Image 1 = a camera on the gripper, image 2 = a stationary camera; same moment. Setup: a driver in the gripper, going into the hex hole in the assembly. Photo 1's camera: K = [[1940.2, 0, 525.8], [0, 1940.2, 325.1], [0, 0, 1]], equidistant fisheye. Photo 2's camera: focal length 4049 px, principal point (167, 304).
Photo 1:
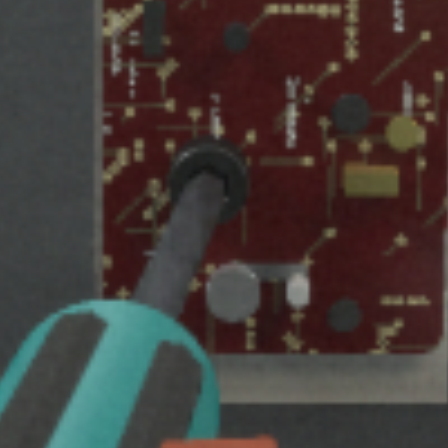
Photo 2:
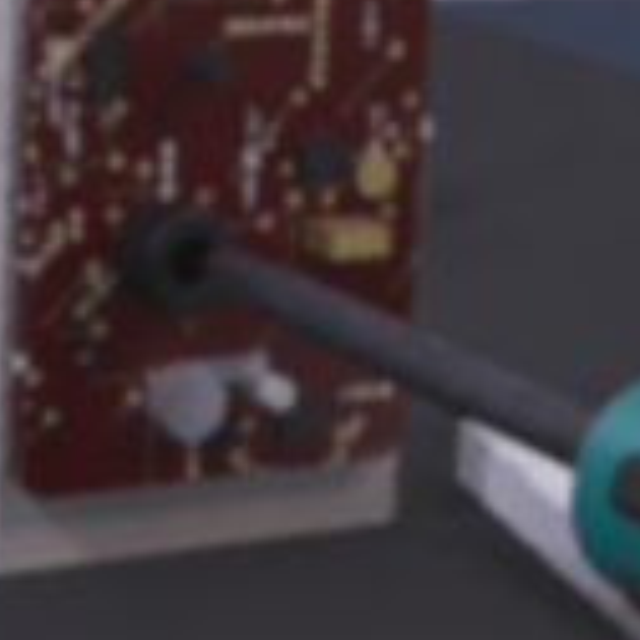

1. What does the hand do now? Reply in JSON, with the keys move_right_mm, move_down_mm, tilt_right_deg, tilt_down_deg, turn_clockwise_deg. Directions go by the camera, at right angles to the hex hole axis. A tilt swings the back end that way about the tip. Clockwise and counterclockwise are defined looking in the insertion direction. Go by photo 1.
{"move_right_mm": 0.1, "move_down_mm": 0.8, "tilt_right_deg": 5, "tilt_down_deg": 0, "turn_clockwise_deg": 4}
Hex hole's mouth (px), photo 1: (208, 186)
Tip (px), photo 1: (206, 191)
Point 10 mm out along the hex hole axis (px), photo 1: (206, 203)
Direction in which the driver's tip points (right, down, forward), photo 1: [-0.05, -0.30, 0.95]
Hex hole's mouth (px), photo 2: (193, 263)
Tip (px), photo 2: (225, 269)
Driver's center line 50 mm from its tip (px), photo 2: (466, 386)
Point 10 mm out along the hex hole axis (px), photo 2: (244, 283)
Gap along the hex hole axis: 0.0064 m
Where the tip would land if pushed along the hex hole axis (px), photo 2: (193, 256)
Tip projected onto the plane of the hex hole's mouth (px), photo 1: (207, 180)
